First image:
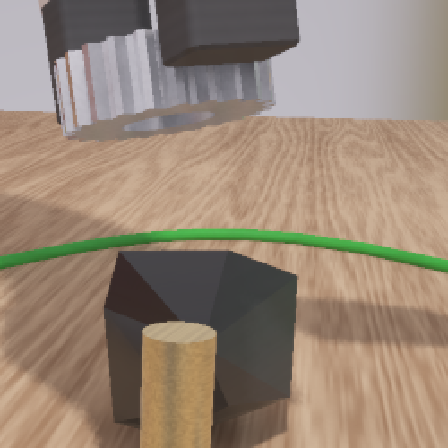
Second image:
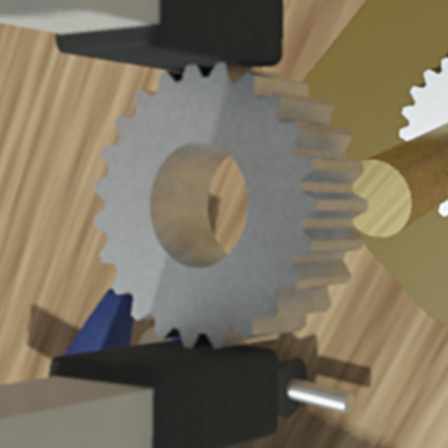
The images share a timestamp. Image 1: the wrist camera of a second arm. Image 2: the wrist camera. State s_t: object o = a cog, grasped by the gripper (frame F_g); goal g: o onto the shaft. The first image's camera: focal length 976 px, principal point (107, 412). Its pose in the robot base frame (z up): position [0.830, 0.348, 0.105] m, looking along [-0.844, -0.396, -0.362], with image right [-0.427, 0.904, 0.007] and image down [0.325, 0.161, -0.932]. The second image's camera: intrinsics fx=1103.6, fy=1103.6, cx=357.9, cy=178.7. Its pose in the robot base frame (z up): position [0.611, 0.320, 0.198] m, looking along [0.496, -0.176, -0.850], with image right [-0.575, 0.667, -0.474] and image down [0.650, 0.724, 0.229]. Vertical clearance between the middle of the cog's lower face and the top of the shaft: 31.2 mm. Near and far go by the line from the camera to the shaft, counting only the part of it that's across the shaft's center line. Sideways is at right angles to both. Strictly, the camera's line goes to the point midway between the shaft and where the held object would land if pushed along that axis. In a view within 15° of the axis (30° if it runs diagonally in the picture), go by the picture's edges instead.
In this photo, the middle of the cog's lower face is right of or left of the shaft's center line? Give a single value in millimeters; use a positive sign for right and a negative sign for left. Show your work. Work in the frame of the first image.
Leading end at (168, 121), shaft at (179, 332)
Gap along the axis ≈ 31.2 mm
Pushed straight on, it lands at (162, 320)
Its miss has a component of 16.8 px left
Scale that way ≈ 6.24 px/mm
Offset = 16.8 / 6.24 = 2.7 mm
Answer: -2.7
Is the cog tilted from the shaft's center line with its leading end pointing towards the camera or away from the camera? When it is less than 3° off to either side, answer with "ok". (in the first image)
towards
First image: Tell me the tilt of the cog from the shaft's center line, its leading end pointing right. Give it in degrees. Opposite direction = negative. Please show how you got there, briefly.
Leading end at (168, 121)
10 mm back along its center line: (160, 53)
If it were straight, that would be at (170, 51)
The difference has a component of 10.7 px left
At about 6.7 px/mm, that's 10.7 / 6.7 = 1.6 mm
Its tail end leans asin(1.6 / 10) = 9° that way, so its leading end points right
Answer: 9
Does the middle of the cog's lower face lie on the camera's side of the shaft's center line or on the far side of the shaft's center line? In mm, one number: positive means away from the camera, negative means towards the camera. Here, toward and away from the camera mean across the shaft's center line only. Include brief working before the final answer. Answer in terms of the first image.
The first image: leading end at (168, 121), shaft at (179, 332)
The second image: leading end at (253, 205), shaft at (375, 198)
Let g be the gap along the axis, d the offset away from the first image's camera, and s the offset to the right in the first image
s ≈ -2.7 mm
In the first image it looks 31.8 mm out along the axis: 0.96 g + 0.28 d = 31.8
In the second image it looks 13.3 mm out along the axis: 0.52 g - 0.67 d - 0.53 s = 13.3
Solving: g = 31.2 mm, d = 6.5 mm
Answer: 6.5
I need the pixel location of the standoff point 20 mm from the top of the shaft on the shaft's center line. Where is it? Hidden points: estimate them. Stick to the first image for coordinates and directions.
(183, 203)
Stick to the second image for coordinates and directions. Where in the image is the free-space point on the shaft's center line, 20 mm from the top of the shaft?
(304, 236)
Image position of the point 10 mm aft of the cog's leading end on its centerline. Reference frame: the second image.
(199, 204)
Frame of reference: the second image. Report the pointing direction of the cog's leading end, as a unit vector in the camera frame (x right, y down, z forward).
[0.53, 0.03, 0.85]
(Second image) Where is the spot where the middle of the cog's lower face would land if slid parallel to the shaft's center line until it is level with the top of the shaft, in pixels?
(373, 151)
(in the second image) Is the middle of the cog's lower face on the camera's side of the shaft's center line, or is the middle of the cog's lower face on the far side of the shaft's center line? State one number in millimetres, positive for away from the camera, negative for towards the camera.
-3.2
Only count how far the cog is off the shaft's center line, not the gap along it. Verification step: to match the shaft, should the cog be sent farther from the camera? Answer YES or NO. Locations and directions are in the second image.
YES
